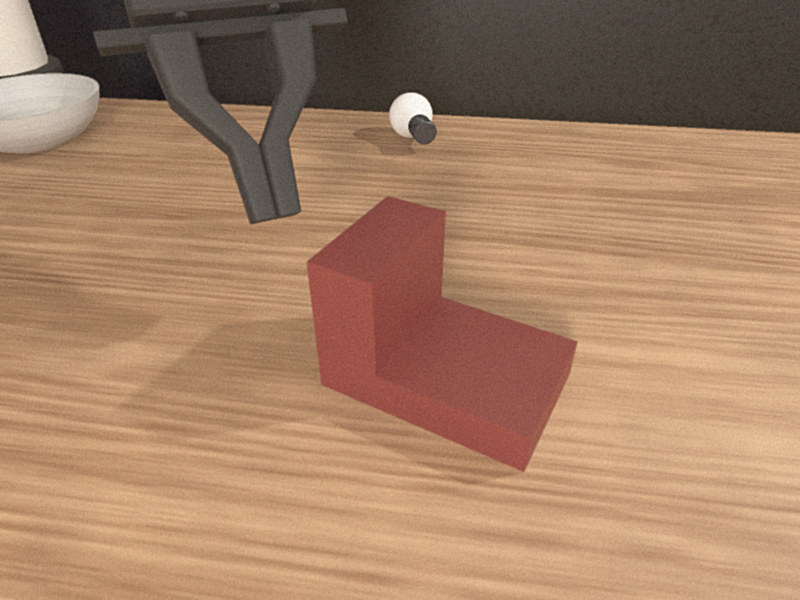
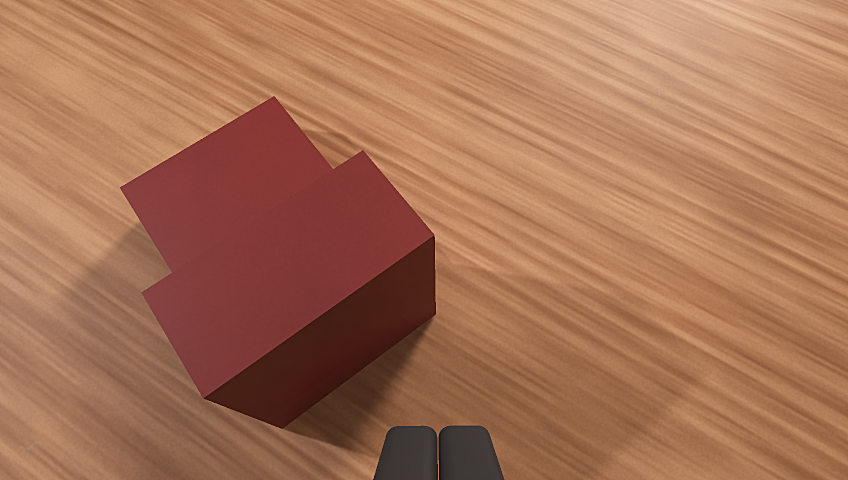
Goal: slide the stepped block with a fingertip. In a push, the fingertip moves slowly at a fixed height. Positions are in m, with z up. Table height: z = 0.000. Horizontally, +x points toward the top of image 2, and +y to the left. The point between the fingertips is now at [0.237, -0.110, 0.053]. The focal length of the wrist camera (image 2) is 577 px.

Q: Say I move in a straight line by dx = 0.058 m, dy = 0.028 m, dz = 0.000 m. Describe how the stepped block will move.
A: It slides, and turns counterclockwise by about 15° (seen from above).
